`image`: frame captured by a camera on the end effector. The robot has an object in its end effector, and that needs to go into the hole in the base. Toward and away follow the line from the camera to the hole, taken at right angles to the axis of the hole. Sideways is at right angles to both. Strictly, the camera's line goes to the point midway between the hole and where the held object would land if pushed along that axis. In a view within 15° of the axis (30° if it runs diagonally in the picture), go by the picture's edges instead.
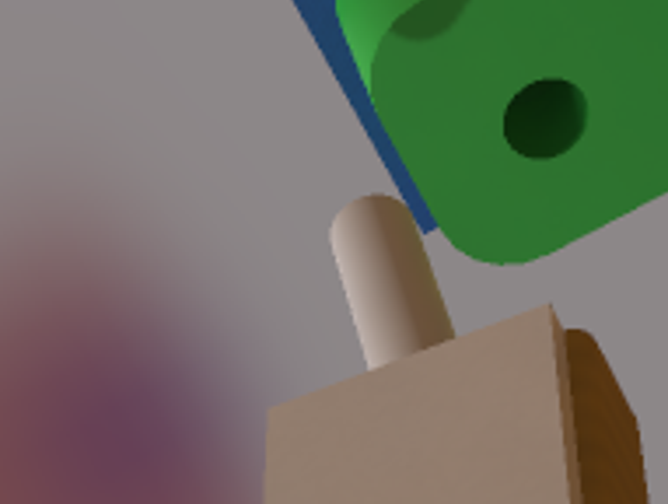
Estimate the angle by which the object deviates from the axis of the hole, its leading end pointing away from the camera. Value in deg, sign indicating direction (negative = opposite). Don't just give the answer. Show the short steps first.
Leading end at (372, 232)
10 mm back along its center line: (394, 298)
If it were straight, that would be at (396, 296)
The difference has a component of 1.2 px further from the camera
At about 10.83 px/mm, that's 1.2 / 10.83 = 0.1 mm
Its tail end leans asin(0.1 / 10) = 1° that way, so its leading end points nearer to the camera
Answer: -1
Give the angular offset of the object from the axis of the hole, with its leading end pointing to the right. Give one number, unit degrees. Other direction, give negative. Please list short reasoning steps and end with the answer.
Leading end at (372, 232)
10 mm back along its center line: (394, 298)
If it were straight, that would be at (396, 296)
The difference has a component of 2.8 px to the left
At about 12.87 px/mm, that's 2.8 / 12.87 = 0.2 mm
Its tail end leans asin(0.2 / 10) = 1° that way, so its leading end points to the right
Answer: 1
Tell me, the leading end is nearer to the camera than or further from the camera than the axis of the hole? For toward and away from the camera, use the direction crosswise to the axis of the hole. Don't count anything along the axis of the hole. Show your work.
Leading end at (372, 232), hole at (546, 119)
Gap along the axis ≈ 18.4 mm
Pushed straight in, it lands at (334, 128)
Its miss has a component of 84.3 px nearer to the camera
Scale that way ≈ 9.98 px/mm
Offset = 84.3 / 9.98 = 8.4 mm
Answer: Nearer
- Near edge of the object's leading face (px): (356, 199)
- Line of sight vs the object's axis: 32 deg
